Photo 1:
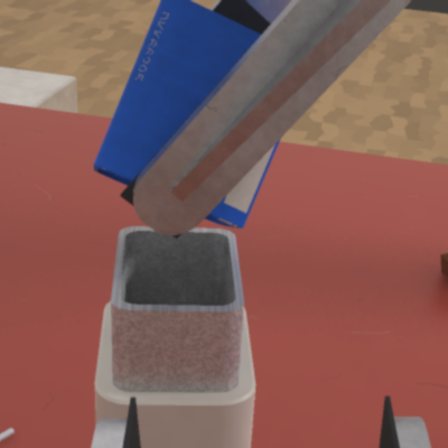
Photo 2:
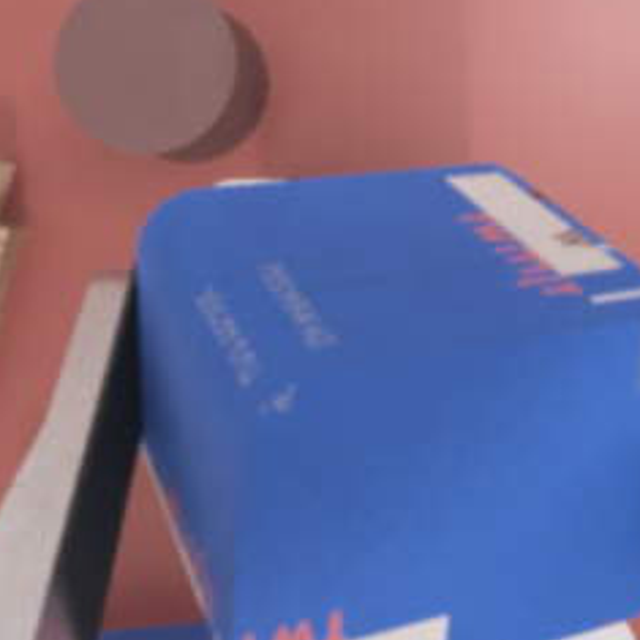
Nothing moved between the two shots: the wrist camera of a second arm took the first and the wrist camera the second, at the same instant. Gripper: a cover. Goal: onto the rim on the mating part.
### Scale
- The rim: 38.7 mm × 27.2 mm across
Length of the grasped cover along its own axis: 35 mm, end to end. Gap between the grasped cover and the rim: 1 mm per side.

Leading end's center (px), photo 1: (162, 198)
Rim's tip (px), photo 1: (177, 265)
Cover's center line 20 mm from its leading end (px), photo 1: (199, 109)
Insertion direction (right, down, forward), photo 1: [-0.07, 0.85, 0.51]
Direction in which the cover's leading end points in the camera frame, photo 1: [-0.39, 0.92, 0.05]
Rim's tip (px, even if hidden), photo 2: (343, 324)
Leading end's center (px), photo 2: (338, 311)
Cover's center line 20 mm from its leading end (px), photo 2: (418, 413)
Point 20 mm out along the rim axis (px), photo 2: (335, 349)
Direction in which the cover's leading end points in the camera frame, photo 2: [-0.41, -0.34, 0.85]
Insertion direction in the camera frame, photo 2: [-0.01, 0.04, 1.00]
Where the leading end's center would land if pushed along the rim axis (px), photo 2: (345, 295)
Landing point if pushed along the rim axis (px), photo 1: (161, 265)

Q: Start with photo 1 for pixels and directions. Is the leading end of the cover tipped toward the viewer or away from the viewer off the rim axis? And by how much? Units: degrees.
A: 26° toward

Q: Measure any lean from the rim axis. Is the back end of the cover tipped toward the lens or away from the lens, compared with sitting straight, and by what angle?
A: Away from the lens, 26°

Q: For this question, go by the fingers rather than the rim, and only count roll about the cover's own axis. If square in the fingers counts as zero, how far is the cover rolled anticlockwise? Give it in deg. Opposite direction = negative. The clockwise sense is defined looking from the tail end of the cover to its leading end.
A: -5

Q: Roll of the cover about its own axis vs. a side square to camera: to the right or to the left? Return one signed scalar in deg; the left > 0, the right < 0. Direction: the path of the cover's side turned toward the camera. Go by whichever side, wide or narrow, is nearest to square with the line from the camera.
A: -4

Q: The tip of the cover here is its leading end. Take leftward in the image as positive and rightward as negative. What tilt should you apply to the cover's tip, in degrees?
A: -21°

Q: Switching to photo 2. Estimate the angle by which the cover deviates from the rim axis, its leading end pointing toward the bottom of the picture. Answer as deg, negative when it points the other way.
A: -21
